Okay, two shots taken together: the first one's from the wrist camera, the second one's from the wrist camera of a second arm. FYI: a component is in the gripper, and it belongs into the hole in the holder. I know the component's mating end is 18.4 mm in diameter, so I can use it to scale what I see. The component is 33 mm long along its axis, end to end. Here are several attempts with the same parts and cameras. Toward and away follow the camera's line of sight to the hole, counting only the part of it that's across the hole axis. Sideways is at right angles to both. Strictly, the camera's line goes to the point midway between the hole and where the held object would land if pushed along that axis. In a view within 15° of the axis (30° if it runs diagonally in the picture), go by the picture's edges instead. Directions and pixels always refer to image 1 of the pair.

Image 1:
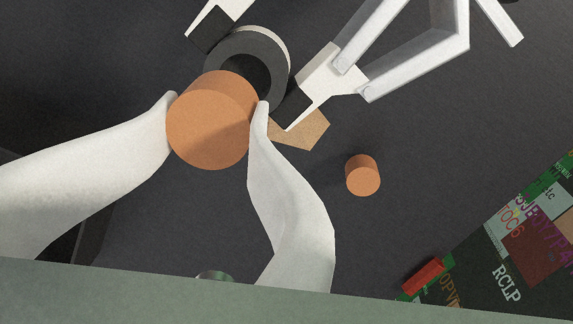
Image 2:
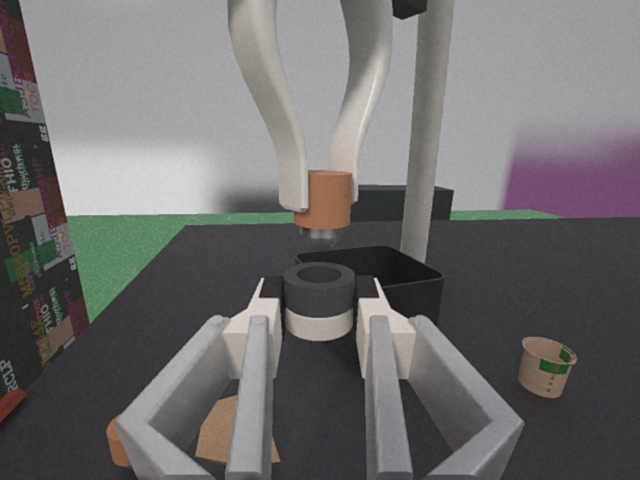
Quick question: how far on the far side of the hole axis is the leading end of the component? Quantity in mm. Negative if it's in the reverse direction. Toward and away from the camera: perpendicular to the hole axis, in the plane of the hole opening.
3.9

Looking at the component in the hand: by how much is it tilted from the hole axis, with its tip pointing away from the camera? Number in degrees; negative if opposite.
1.2

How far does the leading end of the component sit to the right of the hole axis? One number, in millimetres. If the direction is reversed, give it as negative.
-2.0

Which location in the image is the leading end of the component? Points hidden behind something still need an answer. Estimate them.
(229, 96)

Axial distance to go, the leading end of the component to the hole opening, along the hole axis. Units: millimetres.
10.5 mm

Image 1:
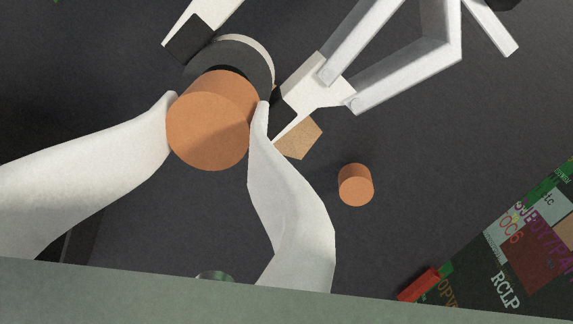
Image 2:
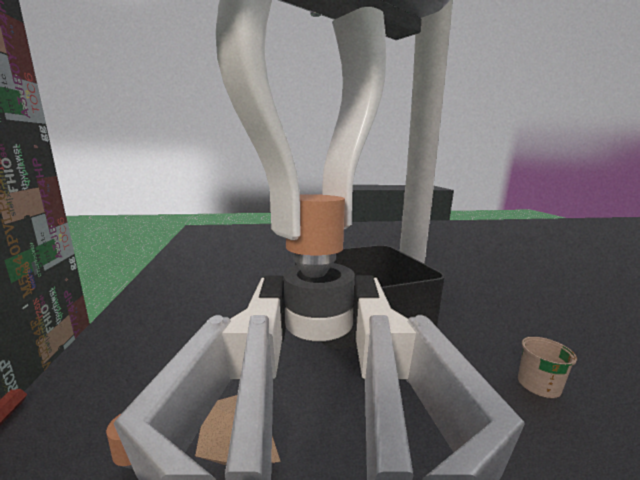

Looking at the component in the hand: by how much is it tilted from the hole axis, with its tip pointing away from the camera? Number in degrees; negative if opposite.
-1.4

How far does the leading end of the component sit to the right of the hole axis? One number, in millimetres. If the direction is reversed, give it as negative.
2.4

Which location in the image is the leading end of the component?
(231, 94)

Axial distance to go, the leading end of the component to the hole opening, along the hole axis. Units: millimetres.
0.8 mm

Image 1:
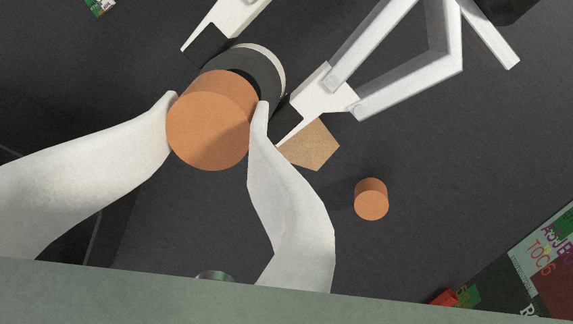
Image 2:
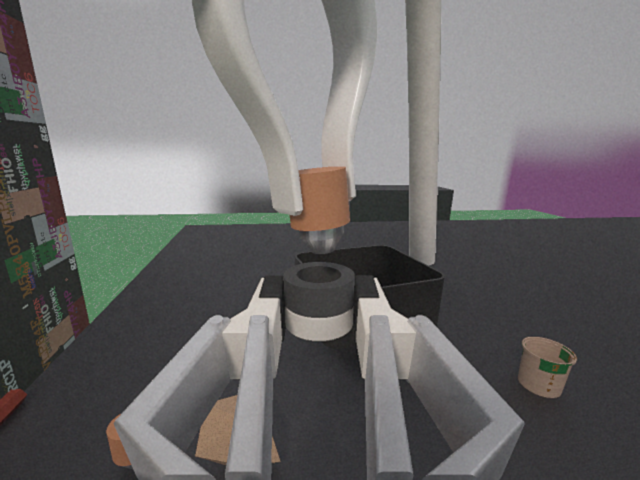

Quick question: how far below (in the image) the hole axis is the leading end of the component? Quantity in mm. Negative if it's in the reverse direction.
-3.4

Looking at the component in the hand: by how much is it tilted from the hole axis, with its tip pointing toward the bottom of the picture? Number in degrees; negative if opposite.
-3.4

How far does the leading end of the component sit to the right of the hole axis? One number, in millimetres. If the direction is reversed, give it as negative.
1.1

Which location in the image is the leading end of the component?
(229, 94)

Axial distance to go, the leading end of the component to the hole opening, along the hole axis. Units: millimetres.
12.0 mm

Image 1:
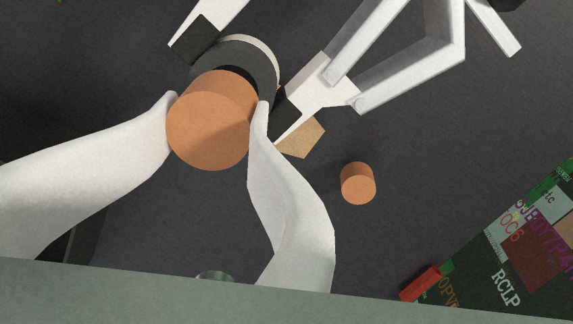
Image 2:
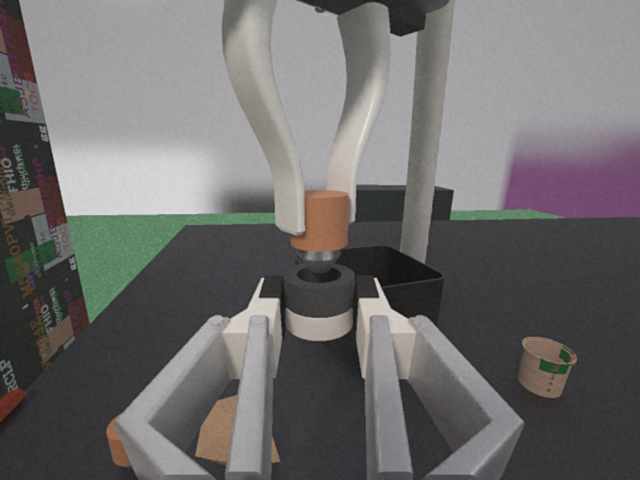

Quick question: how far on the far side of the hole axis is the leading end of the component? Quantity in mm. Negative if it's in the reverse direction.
0.0

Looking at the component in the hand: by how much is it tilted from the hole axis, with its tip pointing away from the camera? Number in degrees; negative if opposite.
0.0

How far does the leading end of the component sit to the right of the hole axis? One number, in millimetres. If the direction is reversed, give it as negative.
0.0

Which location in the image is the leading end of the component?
(229, 94)

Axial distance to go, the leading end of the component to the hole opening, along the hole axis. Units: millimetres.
2.4 mm

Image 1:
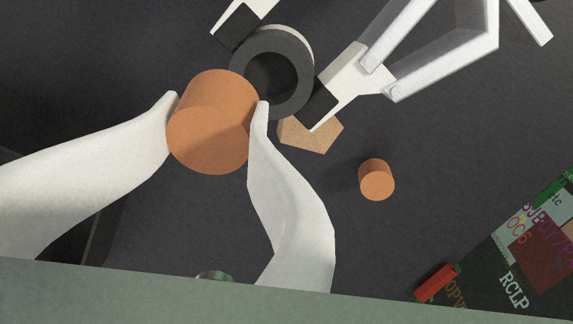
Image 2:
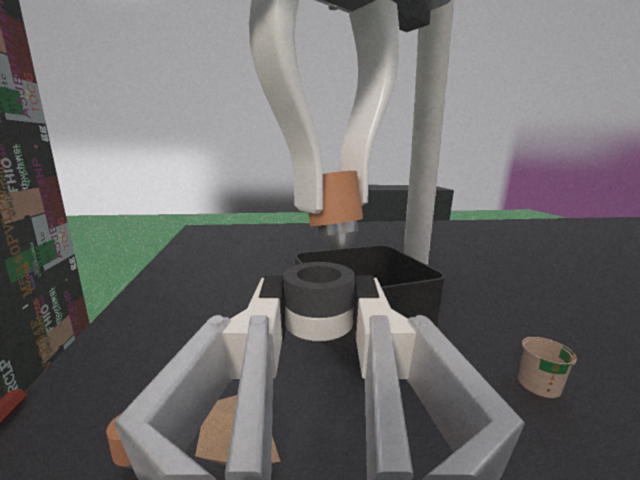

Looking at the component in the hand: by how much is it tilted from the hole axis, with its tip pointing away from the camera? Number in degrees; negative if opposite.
-12.2

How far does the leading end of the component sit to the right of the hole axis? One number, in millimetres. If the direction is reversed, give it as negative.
-11.8

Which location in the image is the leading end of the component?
(229, 85)

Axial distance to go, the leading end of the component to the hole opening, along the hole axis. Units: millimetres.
9.2 mm

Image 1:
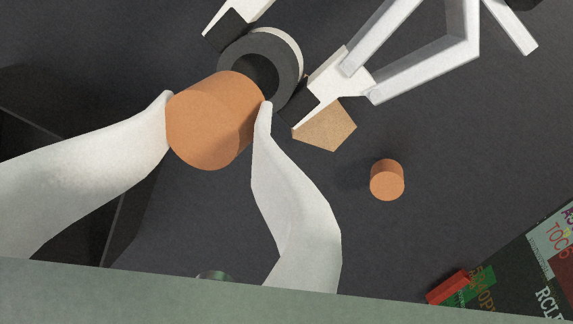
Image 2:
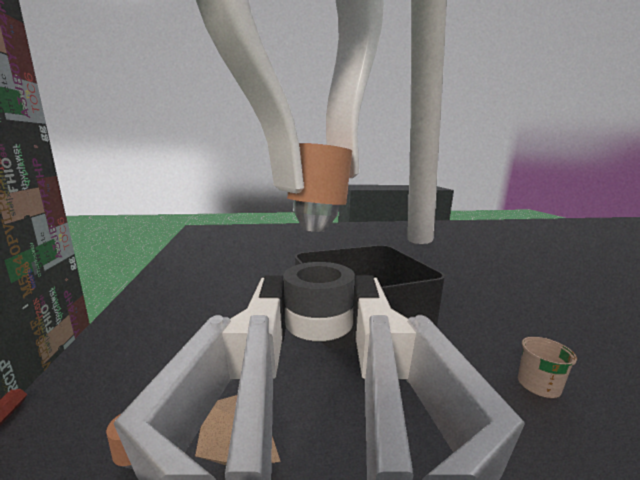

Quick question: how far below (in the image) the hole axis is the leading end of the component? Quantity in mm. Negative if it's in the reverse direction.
0.2

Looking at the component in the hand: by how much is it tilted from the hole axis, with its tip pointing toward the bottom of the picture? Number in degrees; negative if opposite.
0.3

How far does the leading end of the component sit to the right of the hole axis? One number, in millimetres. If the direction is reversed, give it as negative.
2.9

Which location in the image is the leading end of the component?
(247, 96)

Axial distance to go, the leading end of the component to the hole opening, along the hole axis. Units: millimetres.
20.4 mm
